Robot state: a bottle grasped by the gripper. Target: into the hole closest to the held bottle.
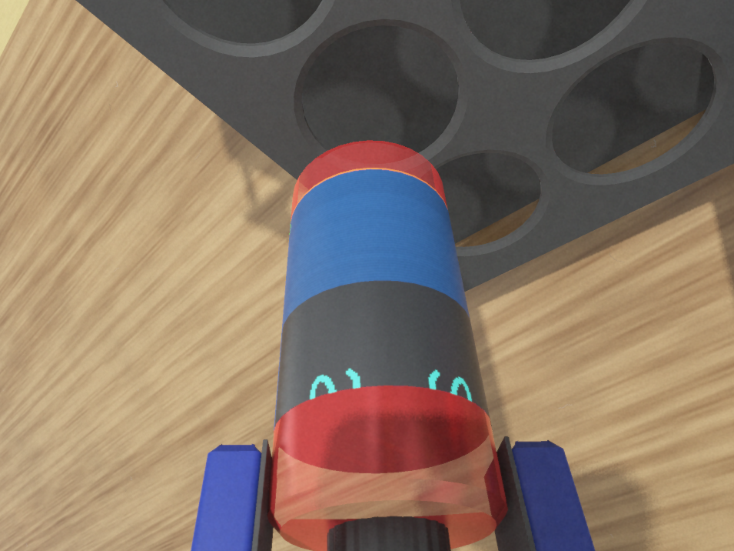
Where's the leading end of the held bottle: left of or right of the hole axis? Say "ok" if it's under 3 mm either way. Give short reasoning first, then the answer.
Leading end at (367, 197), hole at (380, 107)
Gap along the axis ≈ 23.6 mm
Pushed straight in, it lands at (364, 138)
Its miss has a component of 18.4 px left
Scale that way ≈ 3.8 px/mm
Offset = 18.4 / 3.8 = 4.8 mm
Answer: left
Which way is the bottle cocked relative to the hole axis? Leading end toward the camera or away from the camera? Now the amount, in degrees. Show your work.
Leading end at (367, 197)
50 mm back along its center line: (378, 386)
If it were straight, that would be at (378, 386)
The difference has a component of 0.0 px toward the camera
At about 2.64 px/mm, that's 0.0 / 2.64 = 0.0 mm
Its back end leans asin(0.0 / 50) = 0° that way
Answer: 0°
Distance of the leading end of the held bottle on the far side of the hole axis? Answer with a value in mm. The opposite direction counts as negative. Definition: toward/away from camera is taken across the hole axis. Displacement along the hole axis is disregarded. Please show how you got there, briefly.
Leading end at (367, 197), hole at (380, 107)
Gap along the axis ≈ 23.6 mm
Pushed straight in, it lands at (364, 138)
Its miss has a component of 30.0 px away from the camera
Scale that way ≈ 3.27 px/mm
Offset = 30.0 / 3.27 = 9.2 mm
Answer: 9.2
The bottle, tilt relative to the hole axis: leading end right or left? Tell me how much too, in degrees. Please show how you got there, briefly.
Leading end at (367, 197)
50 mm back along its center line: (378, 386)
If it were straight, that would be at (378, 386)
The difference has a component of 0.0 px right
At about 5.58 px/mm, that's 0.0 / 5.58 = 0.0 mm
Its back end leans asin(0.0 / 50) = 0° that way
Answer: 0°
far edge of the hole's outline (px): (384, 169)
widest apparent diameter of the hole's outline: 159 px
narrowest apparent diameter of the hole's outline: 139 px
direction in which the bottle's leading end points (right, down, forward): [-0.02, -0.77, 0.64]
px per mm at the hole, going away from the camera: 3.4
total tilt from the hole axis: 0°
